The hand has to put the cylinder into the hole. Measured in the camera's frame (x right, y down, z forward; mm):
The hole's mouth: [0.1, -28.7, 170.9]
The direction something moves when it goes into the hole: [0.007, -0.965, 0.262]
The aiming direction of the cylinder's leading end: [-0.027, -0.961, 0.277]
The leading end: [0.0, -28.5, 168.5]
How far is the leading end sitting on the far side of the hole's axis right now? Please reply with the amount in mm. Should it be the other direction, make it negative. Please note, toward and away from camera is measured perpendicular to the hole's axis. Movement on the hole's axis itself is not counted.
-2
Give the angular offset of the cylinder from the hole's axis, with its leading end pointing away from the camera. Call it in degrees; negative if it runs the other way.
+1
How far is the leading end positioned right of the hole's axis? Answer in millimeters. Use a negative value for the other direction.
0
